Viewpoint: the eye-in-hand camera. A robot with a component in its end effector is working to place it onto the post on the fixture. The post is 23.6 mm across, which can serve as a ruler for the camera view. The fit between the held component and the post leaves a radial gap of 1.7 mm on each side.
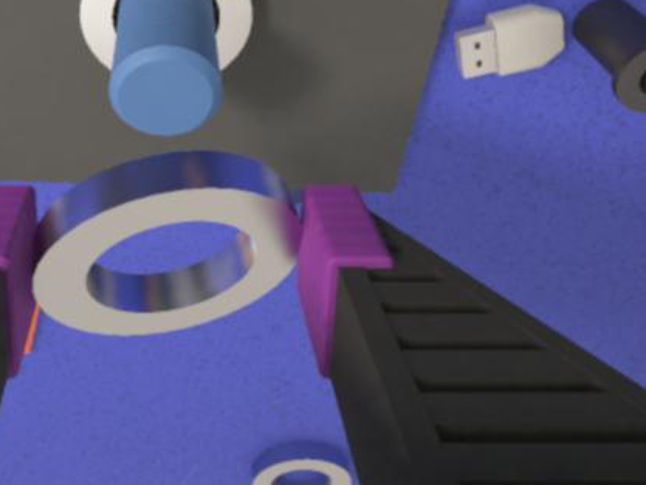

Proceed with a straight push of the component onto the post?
No. Tilt the component's tail end 10° left and 10° toward the camera, pivoting on its leading end. Shift the component 2.0 mm toward the camera. Then push it straight on.
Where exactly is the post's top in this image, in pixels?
(165, 98)
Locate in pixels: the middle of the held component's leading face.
(165, 231)
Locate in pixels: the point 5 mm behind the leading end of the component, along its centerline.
(170, 260)
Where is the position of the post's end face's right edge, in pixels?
(213, 99)
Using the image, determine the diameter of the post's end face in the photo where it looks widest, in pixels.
95 px
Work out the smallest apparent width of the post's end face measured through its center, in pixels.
74 px
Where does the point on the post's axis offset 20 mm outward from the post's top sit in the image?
(165, 171)
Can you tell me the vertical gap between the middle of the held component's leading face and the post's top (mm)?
31.0 mm
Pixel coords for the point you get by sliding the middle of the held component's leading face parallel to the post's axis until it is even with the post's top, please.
(166, 106)
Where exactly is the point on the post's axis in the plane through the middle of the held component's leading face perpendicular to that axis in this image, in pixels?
(164, 222)
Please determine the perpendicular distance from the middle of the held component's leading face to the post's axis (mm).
2.0 mm
